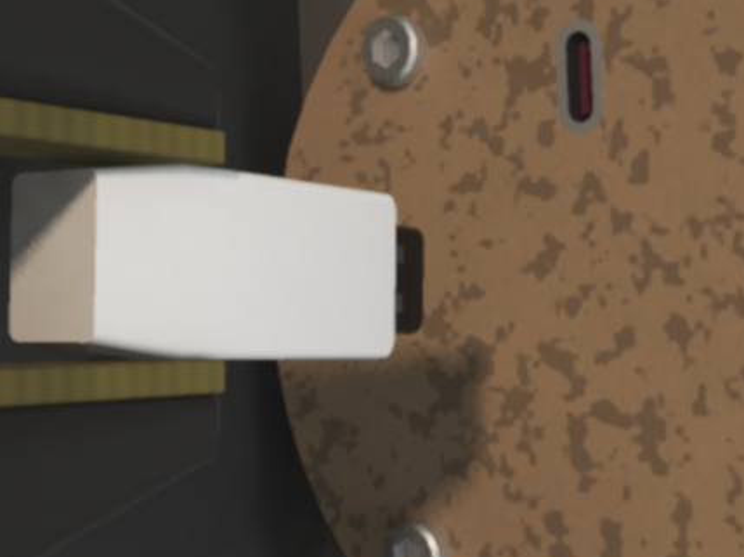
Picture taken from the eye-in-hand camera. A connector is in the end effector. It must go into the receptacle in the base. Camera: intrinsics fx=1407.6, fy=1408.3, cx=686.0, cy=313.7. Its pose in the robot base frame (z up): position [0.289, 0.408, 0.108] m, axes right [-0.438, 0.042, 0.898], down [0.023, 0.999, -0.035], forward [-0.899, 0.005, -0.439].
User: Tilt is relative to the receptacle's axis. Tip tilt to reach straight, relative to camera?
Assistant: 2° away from the camera.

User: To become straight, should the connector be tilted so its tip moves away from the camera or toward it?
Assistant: It should be tilted so its tip moves away from the camera.

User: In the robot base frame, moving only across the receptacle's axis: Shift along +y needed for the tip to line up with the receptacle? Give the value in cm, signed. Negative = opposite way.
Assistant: -1.89

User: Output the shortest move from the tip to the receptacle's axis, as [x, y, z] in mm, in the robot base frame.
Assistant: [0.0, -18.9, 0.9]

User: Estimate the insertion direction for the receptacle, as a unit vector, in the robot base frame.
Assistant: [-1.00, 0.00, 0.00]

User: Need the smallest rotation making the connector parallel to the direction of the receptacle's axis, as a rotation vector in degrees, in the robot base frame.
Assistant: [0, -1, 3]

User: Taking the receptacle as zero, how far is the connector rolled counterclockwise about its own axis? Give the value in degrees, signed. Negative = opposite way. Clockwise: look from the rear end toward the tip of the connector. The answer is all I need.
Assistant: -2

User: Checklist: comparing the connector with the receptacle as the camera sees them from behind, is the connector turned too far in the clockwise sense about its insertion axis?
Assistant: Yes

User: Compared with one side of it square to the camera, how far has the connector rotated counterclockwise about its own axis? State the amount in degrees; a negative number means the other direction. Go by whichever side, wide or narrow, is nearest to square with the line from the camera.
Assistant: +4

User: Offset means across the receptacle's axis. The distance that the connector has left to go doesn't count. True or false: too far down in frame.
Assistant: True

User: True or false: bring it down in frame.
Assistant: False

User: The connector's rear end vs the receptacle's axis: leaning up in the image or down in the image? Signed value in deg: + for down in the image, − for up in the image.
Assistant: -2

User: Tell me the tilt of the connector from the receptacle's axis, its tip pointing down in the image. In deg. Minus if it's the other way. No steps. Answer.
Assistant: +2

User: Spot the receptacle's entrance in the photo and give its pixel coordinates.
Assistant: (579, 77)

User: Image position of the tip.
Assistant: (412, 280)

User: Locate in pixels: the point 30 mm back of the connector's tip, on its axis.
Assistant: (88, 258)

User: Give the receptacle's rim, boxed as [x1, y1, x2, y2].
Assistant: [565, 31, 593, 122]

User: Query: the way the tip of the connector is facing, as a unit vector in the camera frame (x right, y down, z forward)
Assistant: [0.46, 0.02, 0.89]

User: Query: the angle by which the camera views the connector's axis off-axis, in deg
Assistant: 38°

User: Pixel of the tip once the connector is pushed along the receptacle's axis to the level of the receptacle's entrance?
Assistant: (579, 280)
